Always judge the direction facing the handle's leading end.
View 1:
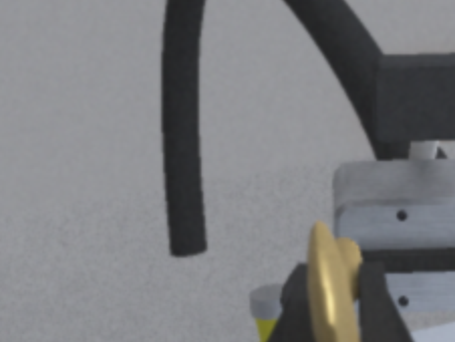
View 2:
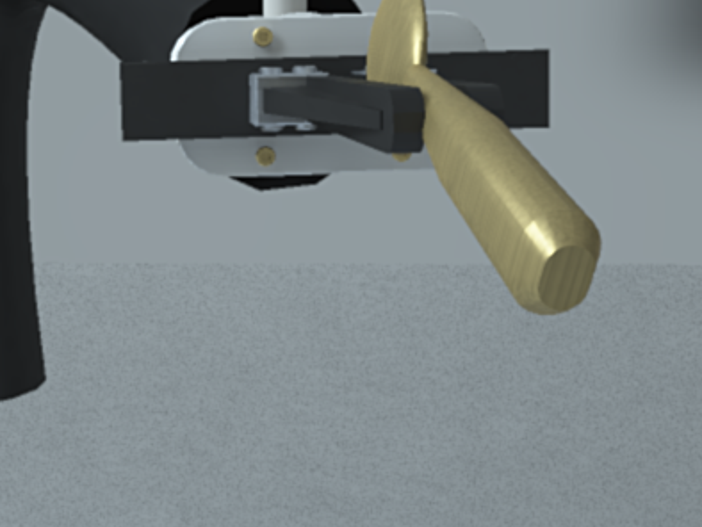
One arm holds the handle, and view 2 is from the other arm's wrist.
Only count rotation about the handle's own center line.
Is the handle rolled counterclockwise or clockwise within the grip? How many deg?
Clockwise, 11°
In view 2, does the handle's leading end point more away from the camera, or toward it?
Toward
